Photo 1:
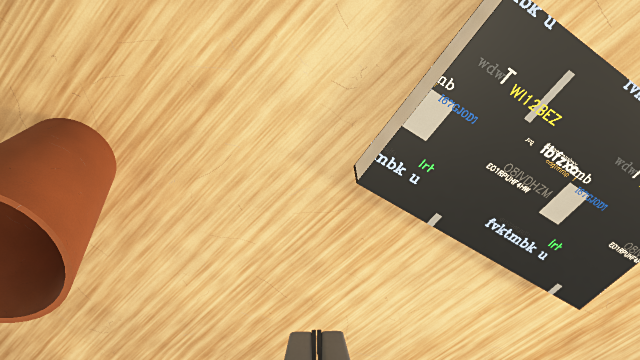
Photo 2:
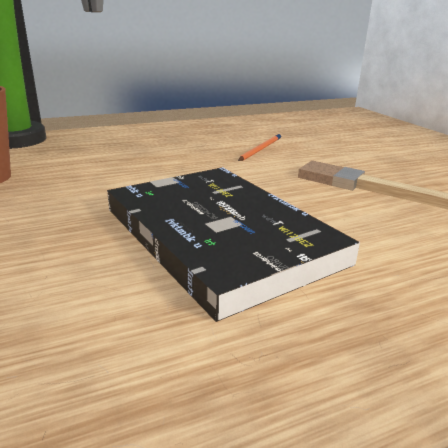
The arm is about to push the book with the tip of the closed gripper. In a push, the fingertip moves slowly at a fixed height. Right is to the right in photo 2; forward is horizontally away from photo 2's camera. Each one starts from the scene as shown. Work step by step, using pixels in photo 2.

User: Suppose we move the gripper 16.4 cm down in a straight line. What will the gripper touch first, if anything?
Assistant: Path of the gripper's tip: [93, 12] to [110, 176]
Height above the table: 18.3 cm to 1.9 cm
Nothing is in the way.
Answer: Nothing

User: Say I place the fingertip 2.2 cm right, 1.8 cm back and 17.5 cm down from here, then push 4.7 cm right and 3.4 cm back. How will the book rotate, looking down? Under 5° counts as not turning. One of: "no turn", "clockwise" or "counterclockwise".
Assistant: Center of mass: [219, 224]
Path: [127, 191] to [167, 205]
Looking along the push, its line passes 0.4 cm left of the center of mass.
That leaves almost no lever to turn it.
Answer: no turn

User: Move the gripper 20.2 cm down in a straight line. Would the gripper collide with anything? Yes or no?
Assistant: Path of the gripper's tip: [93, 12] to [113, 207]
Height above the table: 18.3 cm to -1.9 cm
After 18.4 cm, a finger hits the table at [114, 191].
Answer: Yes

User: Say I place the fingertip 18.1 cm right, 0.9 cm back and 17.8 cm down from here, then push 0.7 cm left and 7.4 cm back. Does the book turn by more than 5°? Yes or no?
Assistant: Center of mass: [219, 224]
Path: [272, 194] to [272, 224]
Looking along the push, its line passes 5.0 cm left of the center of mass.
Pushing on the left turns it clockwise.
Answer: Yes

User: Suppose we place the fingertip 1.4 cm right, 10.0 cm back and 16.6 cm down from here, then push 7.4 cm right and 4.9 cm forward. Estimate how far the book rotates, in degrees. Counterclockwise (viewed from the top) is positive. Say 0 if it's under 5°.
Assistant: Center of mass: [219, 224]
Path: [100, 218] to [185, 198]
Looking along the push, its line passes 5.7 cm left of the center of mass.
Pushing on the left turns it clockwise.
Answer: -26

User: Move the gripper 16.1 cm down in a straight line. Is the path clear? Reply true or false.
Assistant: Path of the gripper's tip: [93, 12] to [109, 173]
Height above the table: 18.3 cm to 2.2 cm
Nothing is in the way.
Answer: true

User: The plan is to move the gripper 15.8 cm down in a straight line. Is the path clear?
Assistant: Path of the gripper's tip: [93, 12] to [109, 171]
Height above the table: 18.3 cm to 2.5 cm
Nothing is in the way.
Answer: Yes.

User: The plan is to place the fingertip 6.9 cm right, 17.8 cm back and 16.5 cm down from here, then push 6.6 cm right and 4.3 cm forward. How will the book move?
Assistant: Center of mass: [219, 224]
Path: [146, 264] to [233, 238]
Looking along the push, its line passes 3.8 cm right of the center of mass.
Pushing on the right turns it counterclockwise.
Answer: It slides, and turns counterclockwise by about 25° (seen from above).
